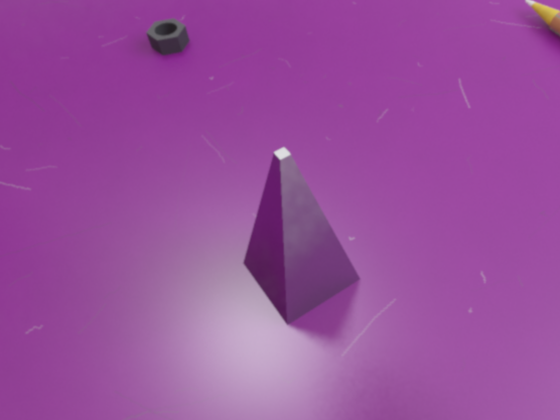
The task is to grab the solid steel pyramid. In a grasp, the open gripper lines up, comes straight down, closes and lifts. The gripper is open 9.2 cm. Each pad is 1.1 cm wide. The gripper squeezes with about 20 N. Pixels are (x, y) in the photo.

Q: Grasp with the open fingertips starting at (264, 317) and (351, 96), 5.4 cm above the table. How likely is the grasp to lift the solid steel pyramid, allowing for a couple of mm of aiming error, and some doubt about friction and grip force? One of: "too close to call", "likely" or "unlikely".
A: unlikely
